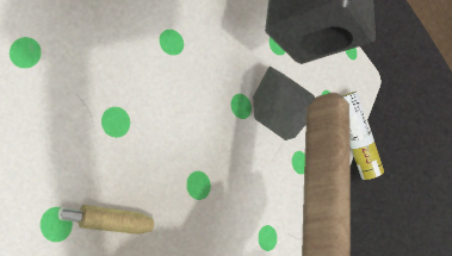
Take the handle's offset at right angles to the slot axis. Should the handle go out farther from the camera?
No
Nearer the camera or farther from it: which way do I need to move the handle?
Nearer the camera.
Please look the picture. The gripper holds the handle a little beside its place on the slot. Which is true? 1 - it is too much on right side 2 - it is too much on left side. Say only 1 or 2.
1
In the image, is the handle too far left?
No
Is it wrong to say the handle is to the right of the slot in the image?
No
